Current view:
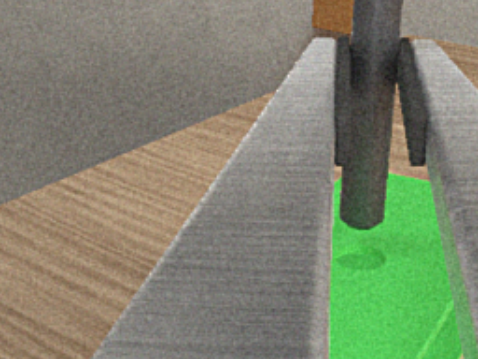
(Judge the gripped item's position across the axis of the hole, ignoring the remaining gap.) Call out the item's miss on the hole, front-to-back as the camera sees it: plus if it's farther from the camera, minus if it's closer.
+6.3 mm
